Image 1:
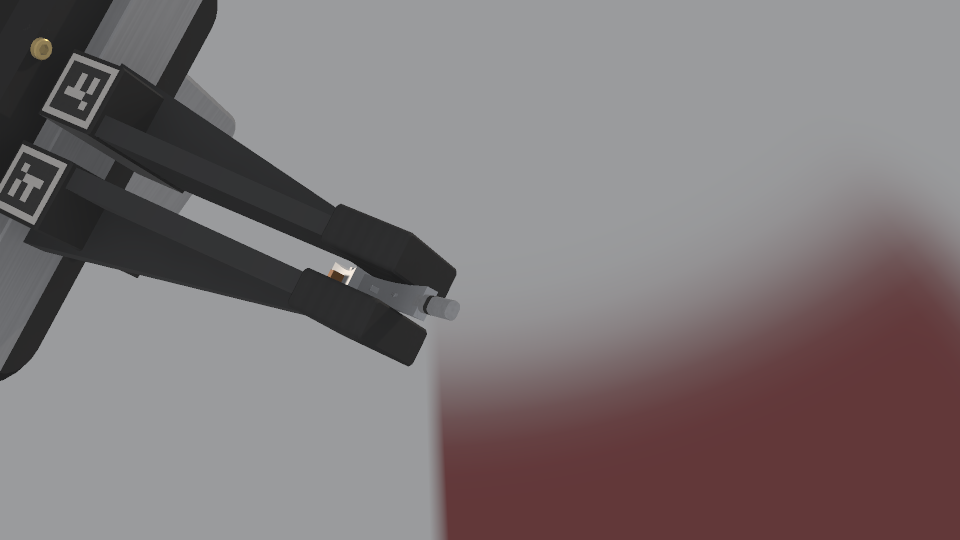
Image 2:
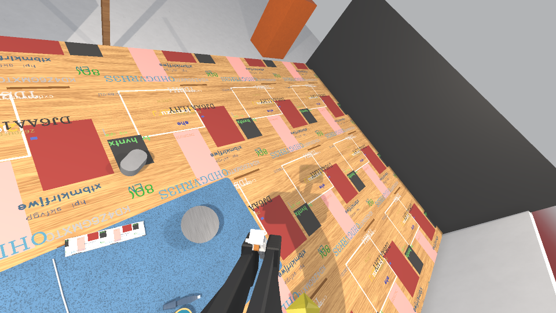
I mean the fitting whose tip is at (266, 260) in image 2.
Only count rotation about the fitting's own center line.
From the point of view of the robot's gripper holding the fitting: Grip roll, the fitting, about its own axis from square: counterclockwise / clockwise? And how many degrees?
0°

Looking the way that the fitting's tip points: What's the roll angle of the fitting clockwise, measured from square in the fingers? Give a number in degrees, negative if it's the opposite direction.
0
